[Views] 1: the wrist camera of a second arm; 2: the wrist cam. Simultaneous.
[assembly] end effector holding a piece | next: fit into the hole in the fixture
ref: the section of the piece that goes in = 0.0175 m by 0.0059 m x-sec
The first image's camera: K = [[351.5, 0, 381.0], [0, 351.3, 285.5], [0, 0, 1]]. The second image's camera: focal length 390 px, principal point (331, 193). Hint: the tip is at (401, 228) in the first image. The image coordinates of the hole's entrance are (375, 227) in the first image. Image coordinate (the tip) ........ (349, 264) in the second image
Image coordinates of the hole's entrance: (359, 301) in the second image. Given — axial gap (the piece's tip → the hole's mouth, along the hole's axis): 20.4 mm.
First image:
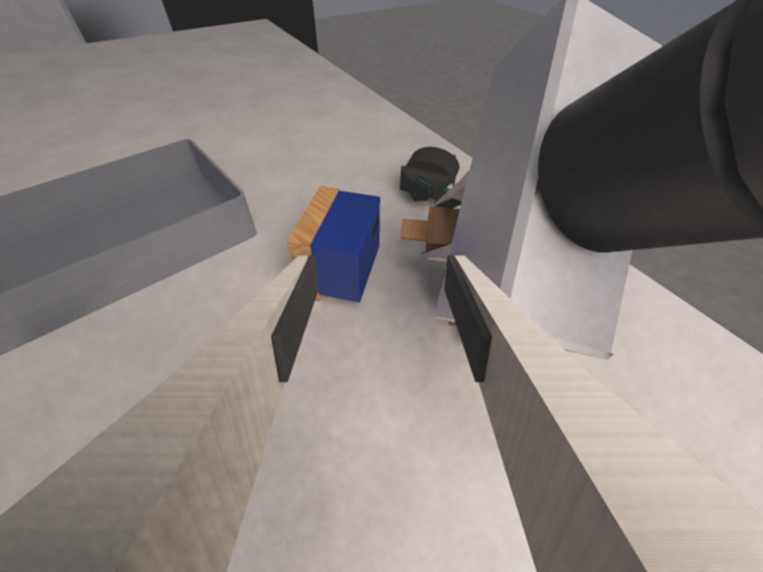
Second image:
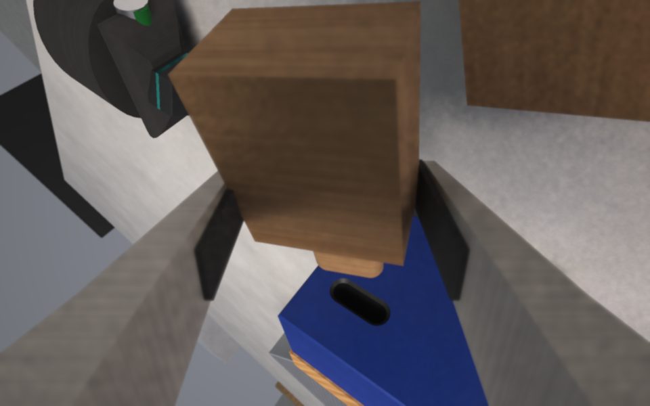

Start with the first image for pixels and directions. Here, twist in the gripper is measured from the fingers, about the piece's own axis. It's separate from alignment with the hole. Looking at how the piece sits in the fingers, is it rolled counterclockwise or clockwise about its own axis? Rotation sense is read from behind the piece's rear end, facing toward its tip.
clockwise
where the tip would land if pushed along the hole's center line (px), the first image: (376, 224)
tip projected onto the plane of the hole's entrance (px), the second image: (350, 297)
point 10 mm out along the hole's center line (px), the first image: (387, 229)

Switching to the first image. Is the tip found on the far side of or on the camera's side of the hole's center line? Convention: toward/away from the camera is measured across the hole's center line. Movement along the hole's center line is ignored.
far side

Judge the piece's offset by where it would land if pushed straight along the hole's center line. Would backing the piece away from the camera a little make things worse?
Yes

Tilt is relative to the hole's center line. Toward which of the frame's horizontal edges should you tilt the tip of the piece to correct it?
Toward the top edge
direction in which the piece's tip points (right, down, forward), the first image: [-0.99, -0.09, 0.07]

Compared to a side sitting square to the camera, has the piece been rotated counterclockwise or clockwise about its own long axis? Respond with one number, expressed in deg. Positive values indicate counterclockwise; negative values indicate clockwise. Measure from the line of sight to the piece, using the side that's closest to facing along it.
-30

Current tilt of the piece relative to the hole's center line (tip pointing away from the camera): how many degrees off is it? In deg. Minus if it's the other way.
-5
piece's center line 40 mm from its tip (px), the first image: (452, 232)
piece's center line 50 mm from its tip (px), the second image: (312, 99)
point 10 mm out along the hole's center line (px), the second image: (359, 286)

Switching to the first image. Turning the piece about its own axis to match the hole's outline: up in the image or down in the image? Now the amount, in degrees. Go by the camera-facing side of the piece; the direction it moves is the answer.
up, 19°

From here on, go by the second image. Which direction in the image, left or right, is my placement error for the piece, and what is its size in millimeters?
Left, 2.5 mm
